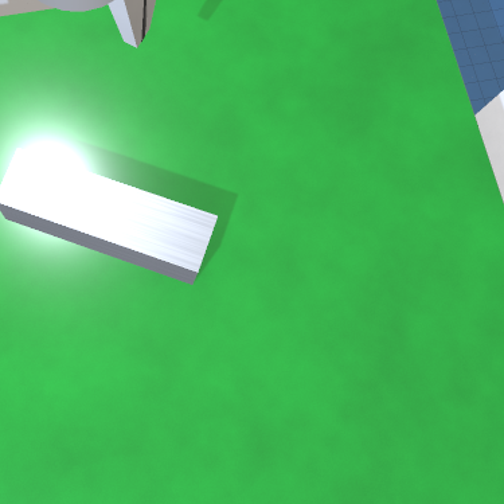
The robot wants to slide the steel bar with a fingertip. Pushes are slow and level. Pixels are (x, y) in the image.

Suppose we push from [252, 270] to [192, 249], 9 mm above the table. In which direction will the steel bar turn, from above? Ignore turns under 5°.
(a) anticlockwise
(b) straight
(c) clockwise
b

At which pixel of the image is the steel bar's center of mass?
[106, 217]

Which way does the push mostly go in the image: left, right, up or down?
left
